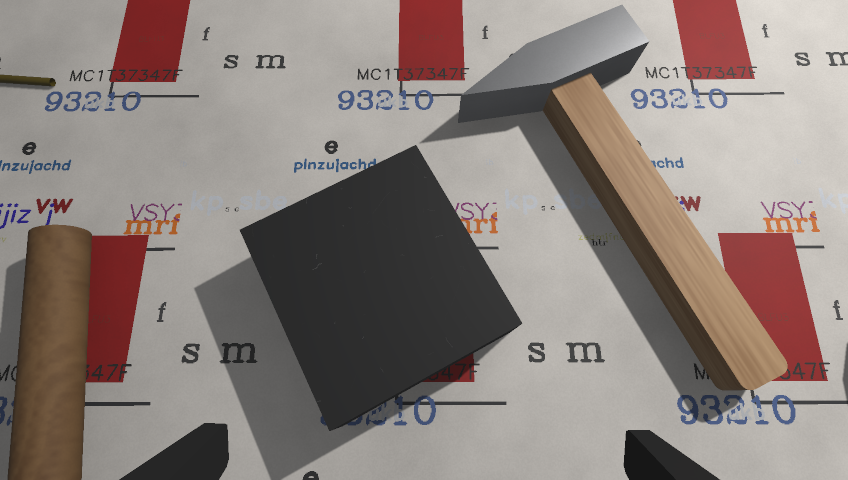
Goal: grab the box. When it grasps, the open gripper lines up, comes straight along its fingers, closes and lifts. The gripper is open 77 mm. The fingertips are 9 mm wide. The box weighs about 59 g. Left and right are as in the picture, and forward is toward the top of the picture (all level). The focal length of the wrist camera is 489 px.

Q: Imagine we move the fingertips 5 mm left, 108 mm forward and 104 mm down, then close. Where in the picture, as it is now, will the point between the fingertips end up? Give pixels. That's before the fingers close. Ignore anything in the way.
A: (415, 170)

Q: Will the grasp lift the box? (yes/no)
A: no
